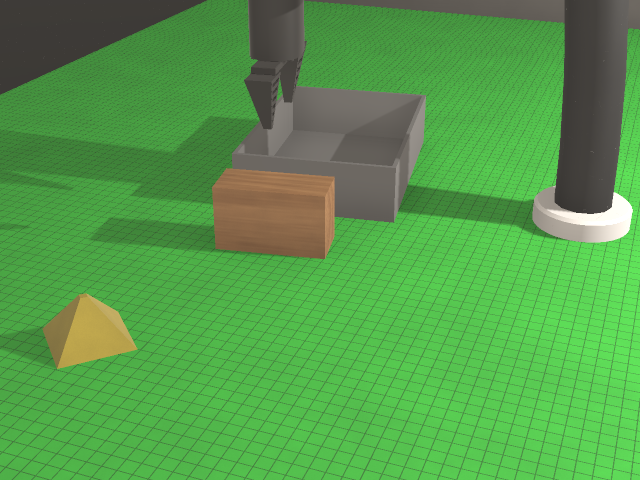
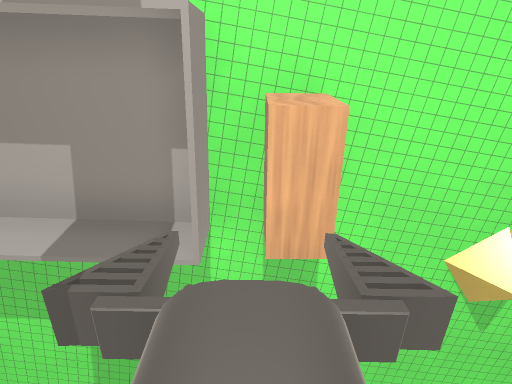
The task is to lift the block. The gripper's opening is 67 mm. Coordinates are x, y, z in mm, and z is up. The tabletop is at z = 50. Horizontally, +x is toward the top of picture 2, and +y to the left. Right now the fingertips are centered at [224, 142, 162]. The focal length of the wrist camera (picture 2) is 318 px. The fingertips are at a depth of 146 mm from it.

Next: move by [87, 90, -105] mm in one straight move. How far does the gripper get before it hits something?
About 121 mm

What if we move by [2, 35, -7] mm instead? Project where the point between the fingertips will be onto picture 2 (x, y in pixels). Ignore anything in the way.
[177, 227]

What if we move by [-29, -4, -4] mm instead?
[259, 283]

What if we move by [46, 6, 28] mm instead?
[233, 162]

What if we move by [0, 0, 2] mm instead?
[251, 241]

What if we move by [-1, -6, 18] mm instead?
[266, 263]

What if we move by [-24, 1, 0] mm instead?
[249, 280]

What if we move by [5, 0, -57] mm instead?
[252, 182]
